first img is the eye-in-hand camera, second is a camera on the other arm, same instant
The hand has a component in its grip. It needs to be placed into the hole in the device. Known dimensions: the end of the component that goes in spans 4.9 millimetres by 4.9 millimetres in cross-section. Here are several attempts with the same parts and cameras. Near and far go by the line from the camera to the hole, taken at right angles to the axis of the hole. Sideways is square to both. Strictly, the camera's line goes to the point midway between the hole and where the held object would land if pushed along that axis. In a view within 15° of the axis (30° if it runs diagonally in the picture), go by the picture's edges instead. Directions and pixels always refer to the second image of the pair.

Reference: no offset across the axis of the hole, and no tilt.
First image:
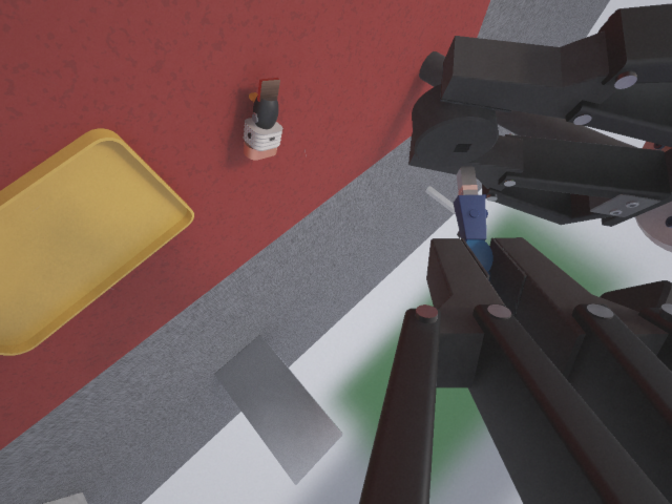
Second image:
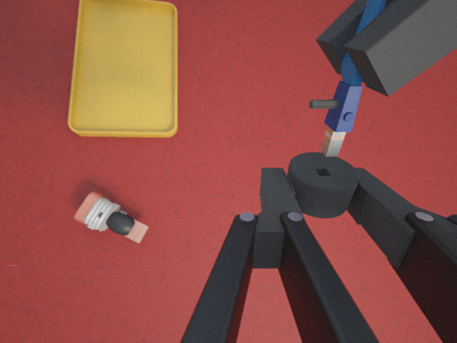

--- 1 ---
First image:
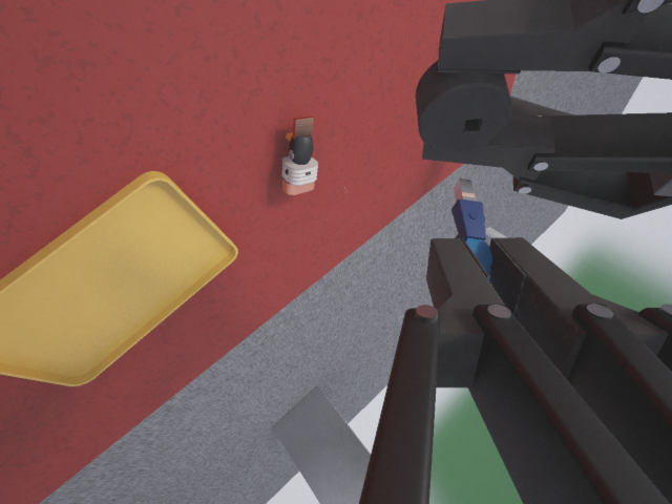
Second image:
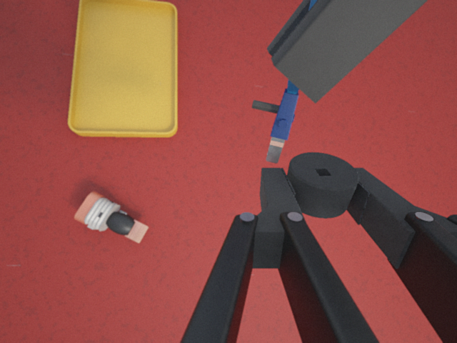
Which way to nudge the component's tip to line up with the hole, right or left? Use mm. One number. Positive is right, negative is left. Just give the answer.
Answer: 20.9
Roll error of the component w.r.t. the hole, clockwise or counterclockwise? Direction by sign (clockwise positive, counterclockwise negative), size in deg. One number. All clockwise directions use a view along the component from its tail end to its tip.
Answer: 20.4
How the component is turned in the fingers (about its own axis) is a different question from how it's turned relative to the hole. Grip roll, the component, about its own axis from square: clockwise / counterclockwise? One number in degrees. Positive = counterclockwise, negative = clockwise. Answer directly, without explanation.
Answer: -10.8
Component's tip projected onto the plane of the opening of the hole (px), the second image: x=270, y=172
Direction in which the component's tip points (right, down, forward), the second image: [-0.14, 0.82, 0.56]

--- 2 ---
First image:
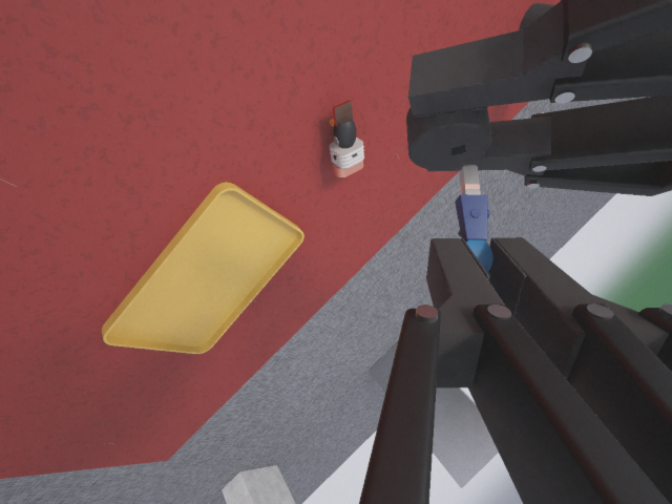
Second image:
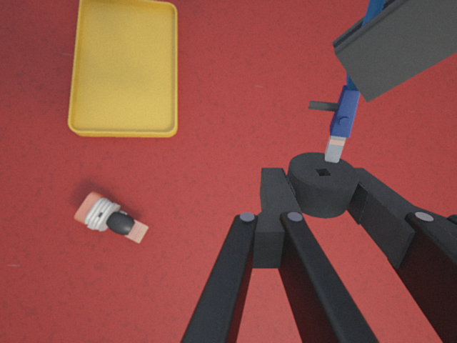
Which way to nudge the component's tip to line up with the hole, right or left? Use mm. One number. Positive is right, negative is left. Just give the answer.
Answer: -1.4
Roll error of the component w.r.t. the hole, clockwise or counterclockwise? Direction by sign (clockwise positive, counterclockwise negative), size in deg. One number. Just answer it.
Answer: 24.9
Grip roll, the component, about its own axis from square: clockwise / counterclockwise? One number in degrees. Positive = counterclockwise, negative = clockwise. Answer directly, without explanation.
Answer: 0.0
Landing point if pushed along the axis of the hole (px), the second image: x=325, y=175
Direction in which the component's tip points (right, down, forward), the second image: [0.00, 0.83, 0.56]

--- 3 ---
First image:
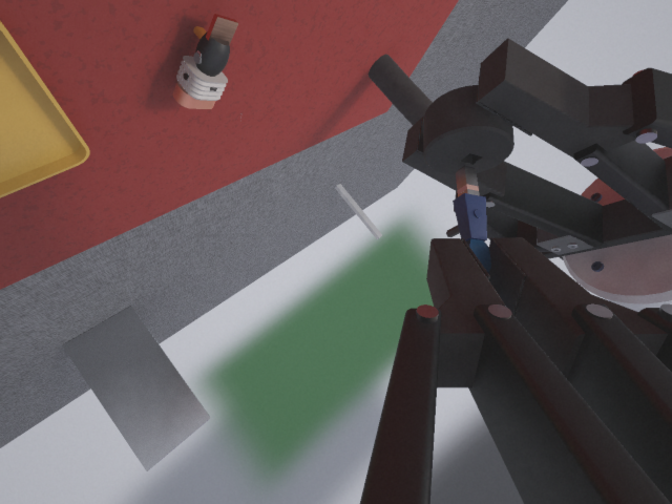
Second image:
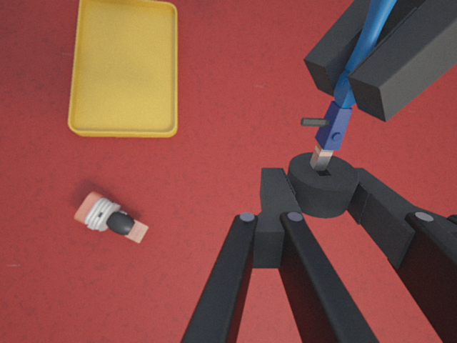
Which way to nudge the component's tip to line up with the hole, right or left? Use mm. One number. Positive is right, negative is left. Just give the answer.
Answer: 2.8
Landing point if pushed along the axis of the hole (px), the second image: x=315, y=172
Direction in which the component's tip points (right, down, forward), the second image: [-0.07, 0.78, 0.63]
